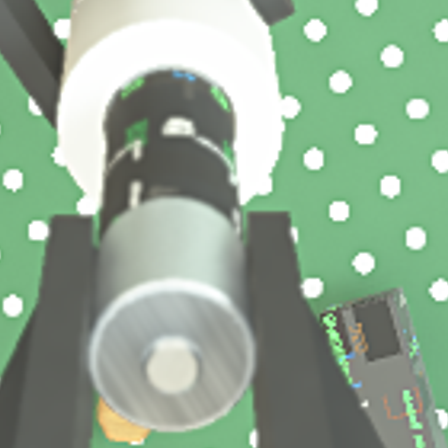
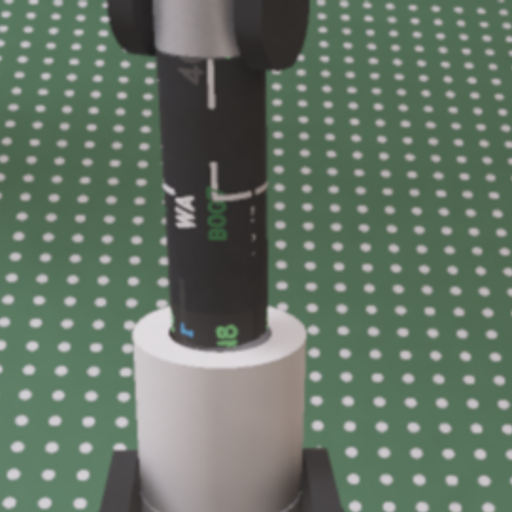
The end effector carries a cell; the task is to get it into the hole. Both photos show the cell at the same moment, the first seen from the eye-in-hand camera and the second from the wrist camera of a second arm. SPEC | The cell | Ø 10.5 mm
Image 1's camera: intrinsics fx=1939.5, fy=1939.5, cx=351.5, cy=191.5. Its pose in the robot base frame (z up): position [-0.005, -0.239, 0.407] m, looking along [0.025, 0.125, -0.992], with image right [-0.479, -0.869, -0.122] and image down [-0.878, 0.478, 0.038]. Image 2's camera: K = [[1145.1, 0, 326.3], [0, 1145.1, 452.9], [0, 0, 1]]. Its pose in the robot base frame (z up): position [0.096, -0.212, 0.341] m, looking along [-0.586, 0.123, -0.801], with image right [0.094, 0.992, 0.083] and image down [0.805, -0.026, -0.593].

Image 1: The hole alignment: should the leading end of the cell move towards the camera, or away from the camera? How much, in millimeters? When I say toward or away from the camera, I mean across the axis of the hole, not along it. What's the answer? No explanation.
Away, 0.1 mm
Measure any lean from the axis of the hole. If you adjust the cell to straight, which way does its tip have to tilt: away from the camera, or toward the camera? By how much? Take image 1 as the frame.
Toward the camera, 3 degrees
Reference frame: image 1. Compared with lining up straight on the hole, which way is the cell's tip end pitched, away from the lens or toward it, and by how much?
Away from the lens, 3°
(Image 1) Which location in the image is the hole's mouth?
[170, 127]
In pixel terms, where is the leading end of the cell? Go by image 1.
[170, 128]
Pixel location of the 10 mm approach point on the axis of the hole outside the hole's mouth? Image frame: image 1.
[171, 174]
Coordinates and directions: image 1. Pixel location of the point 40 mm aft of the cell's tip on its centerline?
[172, 332]
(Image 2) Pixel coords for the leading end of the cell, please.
[220, 328]
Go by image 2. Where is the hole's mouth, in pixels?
[220, 332]
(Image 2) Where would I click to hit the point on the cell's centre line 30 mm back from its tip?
[210, 41]
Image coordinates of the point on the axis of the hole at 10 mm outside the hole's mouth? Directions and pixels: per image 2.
[219, 243]
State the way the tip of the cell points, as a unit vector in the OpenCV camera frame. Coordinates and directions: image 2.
[-0.02, 0.85, 0.52]
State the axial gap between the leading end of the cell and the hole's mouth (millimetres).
0.4 mm
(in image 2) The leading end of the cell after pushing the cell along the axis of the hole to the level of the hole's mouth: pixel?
[220, 332]
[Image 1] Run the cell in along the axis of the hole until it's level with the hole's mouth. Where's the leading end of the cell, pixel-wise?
[170, 126]
